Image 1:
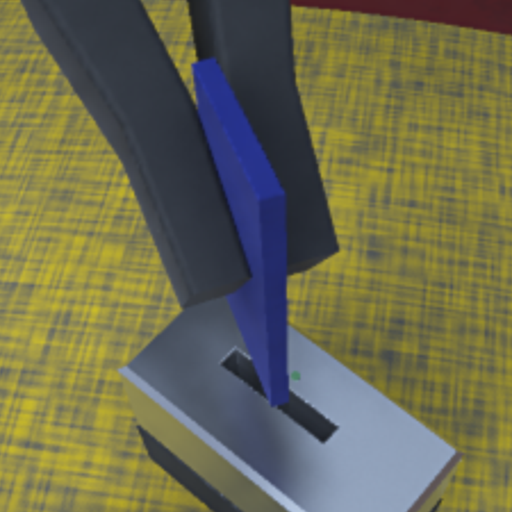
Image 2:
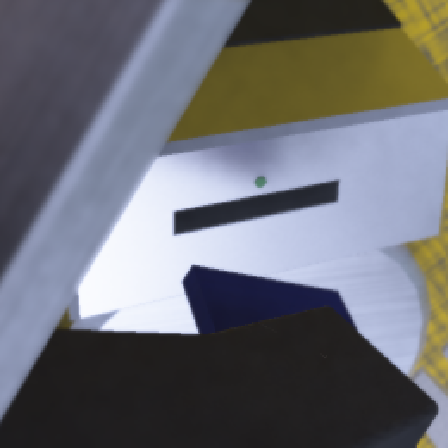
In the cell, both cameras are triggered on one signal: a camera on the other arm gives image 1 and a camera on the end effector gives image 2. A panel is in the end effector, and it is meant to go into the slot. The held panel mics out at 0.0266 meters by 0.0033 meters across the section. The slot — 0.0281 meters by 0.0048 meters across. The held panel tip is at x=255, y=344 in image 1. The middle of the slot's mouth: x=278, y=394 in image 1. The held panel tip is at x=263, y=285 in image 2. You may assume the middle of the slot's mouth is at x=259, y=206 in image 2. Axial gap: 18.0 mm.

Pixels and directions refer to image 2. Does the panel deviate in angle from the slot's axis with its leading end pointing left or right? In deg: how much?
0°
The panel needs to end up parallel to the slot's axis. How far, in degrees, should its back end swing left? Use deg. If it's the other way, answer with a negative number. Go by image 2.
0
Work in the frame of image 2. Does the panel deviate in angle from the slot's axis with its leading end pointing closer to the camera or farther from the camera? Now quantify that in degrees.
1° closer
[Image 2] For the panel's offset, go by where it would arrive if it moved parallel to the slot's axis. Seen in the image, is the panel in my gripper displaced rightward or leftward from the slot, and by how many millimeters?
Leftward, 4 mm
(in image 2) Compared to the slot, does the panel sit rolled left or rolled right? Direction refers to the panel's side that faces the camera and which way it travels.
Right
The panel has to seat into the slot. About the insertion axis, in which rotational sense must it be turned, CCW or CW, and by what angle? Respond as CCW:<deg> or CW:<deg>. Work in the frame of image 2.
CCW:29
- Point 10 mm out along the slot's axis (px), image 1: x=278, y=371
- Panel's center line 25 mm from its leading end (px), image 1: x=248, y=270
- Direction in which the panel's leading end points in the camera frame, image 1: [0.04, 0.35, 0.94]
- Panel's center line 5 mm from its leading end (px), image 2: x=272, y=306
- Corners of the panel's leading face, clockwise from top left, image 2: x=192, y=263, x=338, y=290, x=327, y=305, x=181, y=280
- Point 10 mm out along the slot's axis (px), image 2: x=276, y=241
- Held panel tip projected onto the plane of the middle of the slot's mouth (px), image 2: x=235, y=219
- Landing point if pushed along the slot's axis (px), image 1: x=257, y=387
